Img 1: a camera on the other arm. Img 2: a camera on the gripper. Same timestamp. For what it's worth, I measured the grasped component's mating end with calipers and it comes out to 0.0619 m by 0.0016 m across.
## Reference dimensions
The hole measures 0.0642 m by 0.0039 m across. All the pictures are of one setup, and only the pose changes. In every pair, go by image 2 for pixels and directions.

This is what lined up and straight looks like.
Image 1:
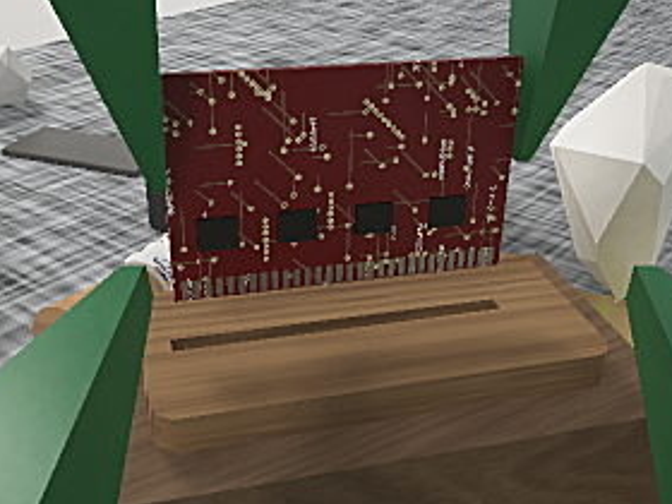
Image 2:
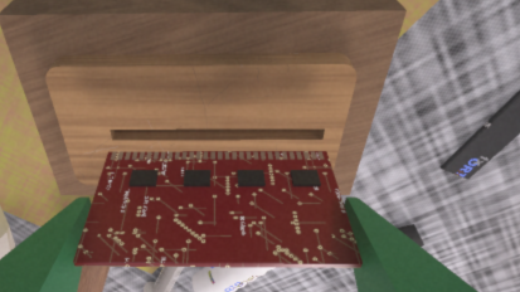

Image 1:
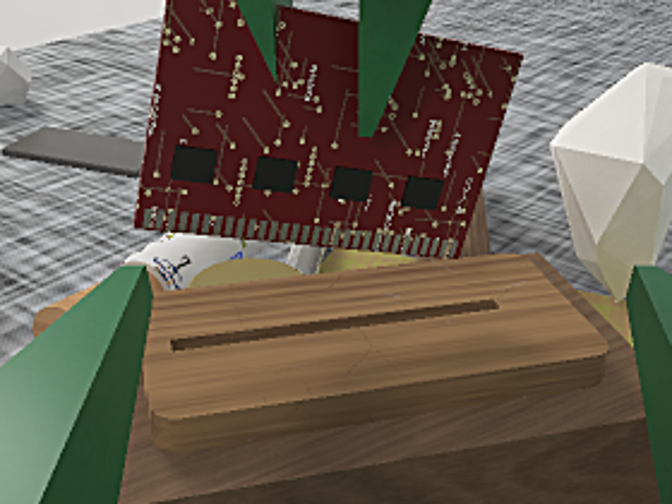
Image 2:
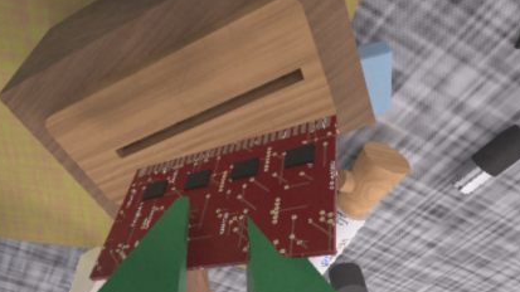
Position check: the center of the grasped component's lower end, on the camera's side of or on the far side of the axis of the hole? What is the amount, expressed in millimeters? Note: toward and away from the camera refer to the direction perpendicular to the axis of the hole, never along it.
0.7 mm to the camera's side

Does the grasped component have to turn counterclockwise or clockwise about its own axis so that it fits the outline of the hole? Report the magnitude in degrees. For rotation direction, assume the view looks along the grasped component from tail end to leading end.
0.9° clockwise

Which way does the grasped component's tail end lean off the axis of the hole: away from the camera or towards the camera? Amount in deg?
6.4° away

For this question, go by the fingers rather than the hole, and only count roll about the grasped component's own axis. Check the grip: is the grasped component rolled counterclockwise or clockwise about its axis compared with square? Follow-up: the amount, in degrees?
27.6° counterclockwise
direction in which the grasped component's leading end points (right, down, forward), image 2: [0.21, -0.76, 0.62]

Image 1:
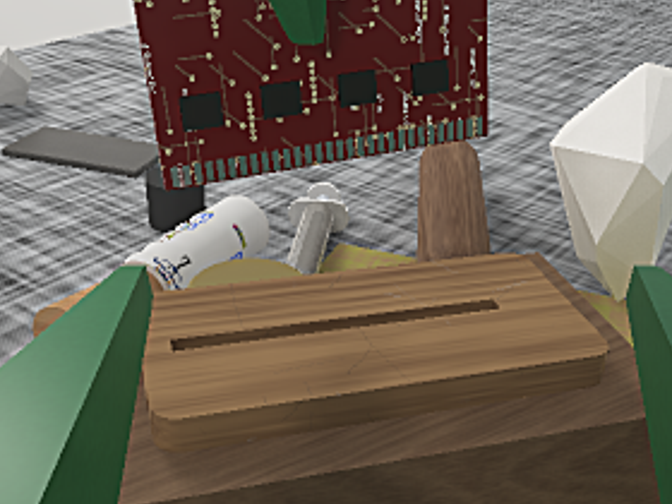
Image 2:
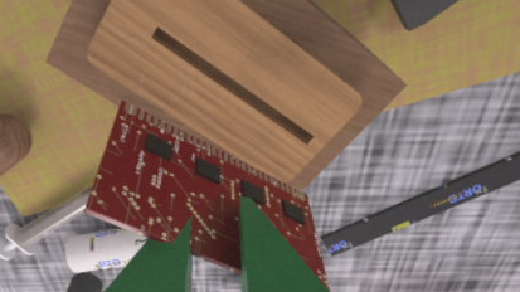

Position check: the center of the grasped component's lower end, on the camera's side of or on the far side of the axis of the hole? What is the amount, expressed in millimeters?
7.0 mm to the far side

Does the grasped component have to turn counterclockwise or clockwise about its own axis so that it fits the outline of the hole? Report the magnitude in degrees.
3.1° clockwise

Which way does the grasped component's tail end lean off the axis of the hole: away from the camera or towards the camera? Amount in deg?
7.7° away

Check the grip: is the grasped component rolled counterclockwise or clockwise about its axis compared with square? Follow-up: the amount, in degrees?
32.0° clockwise
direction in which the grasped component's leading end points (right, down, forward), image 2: [0.02, -0.70, 0.71]

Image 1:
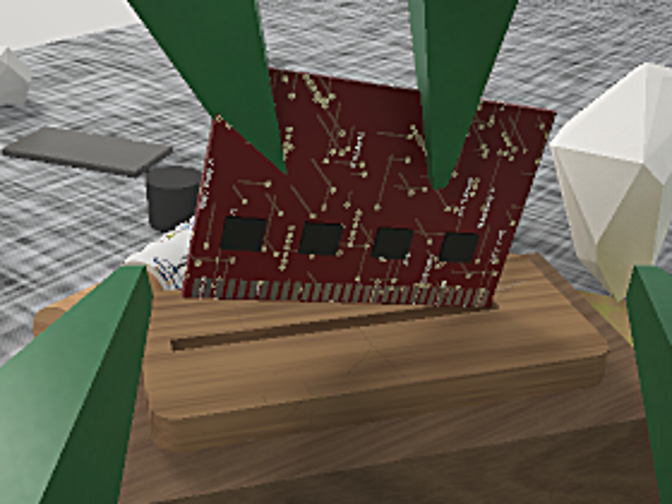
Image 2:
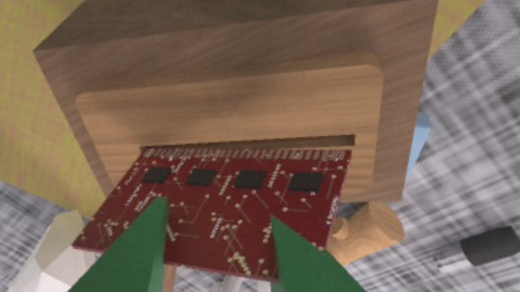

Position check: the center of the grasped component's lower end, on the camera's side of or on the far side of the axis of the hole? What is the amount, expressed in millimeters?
3.3 mm to the camera's side

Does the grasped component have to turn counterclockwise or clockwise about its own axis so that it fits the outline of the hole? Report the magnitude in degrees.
5.6° clockwise

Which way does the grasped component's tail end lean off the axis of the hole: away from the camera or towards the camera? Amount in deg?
4.4° away

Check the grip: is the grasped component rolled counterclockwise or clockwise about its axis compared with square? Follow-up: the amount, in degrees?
16.8° counterclockwise
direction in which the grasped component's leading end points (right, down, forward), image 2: [0.38, -0.71, 0.59]
